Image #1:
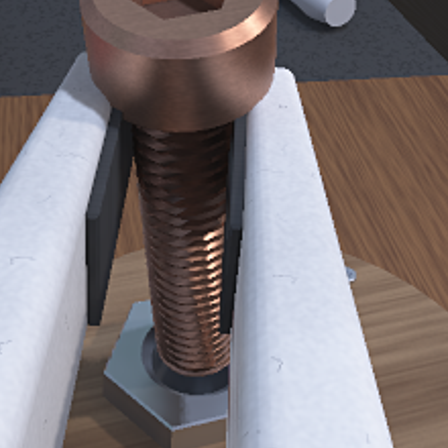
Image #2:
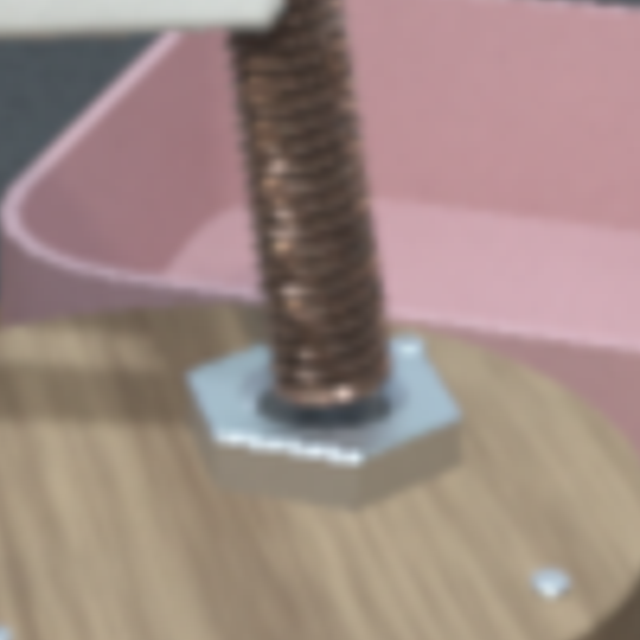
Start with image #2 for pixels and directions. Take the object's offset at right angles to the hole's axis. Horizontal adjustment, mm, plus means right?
-1.2 mm

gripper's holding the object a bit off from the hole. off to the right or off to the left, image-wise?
to the right

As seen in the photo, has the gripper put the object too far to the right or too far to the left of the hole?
It has put it too far to the right.

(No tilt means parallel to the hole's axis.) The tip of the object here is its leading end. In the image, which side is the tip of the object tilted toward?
Right

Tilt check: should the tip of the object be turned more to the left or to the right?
left

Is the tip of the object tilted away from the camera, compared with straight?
No

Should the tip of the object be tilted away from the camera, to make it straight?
Yes
